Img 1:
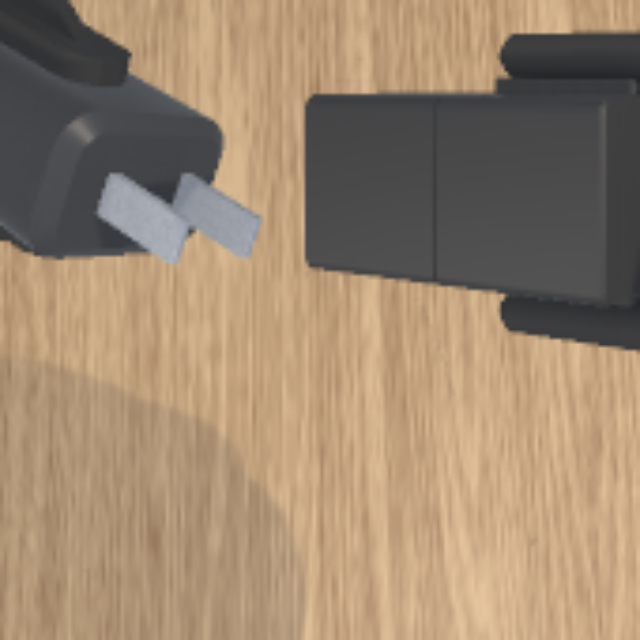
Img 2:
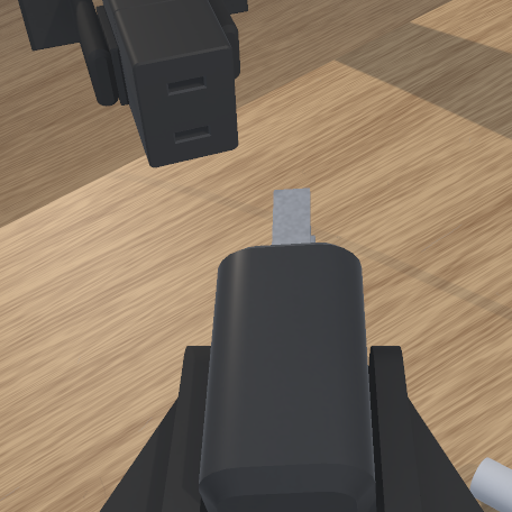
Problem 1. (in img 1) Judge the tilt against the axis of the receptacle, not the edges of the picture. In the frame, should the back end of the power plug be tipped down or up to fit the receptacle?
down

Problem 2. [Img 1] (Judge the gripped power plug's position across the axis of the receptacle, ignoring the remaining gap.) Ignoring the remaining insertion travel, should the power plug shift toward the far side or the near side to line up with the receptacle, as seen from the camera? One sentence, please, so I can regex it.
It should shift toward the near side.

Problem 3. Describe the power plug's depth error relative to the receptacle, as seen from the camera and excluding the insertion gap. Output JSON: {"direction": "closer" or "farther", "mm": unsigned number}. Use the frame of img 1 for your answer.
{"direction": "farther", "mm": 4}

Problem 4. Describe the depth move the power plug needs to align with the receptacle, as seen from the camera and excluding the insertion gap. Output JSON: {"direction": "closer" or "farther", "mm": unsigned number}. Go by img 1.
{"direction": "closer", "mm": 4}

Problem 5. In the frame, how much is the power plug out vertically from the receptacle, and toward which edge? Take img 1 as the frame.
11 mm, toward the bottom edge
